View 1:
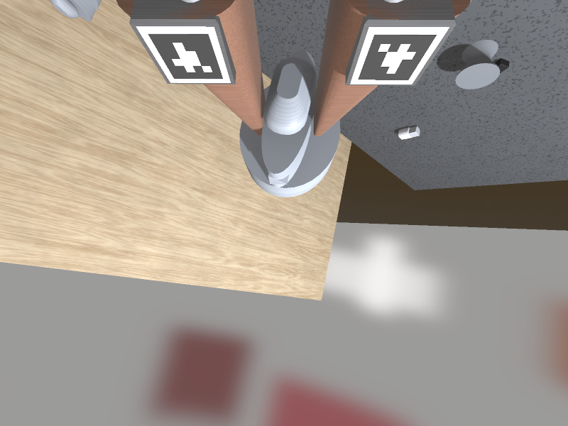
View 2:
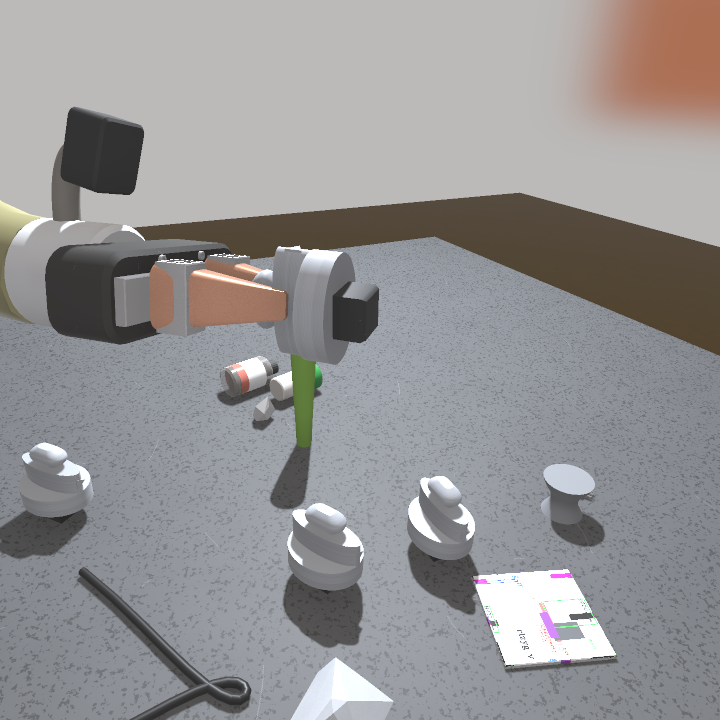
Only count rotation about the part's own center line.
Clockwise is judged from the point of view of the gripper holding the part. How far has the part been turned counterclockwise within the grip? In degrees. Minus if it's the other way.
-12
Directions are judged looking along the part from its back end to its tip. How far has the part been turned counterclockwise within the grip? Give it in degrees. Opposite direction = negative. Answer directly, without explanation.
-12
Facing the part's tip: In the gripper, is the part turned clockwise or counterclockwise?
Counterclockwise
